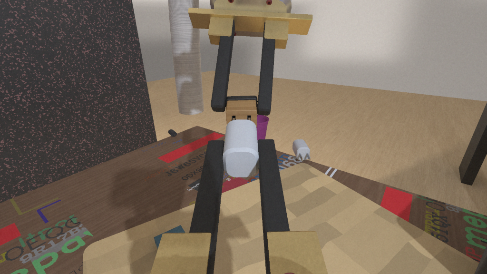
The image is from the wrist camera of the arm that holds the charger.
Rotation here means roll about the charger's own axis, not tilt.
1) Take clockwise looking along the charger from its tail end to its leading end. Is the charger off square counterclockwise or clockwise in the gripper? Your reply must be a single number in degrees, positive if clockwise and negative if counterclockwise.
0
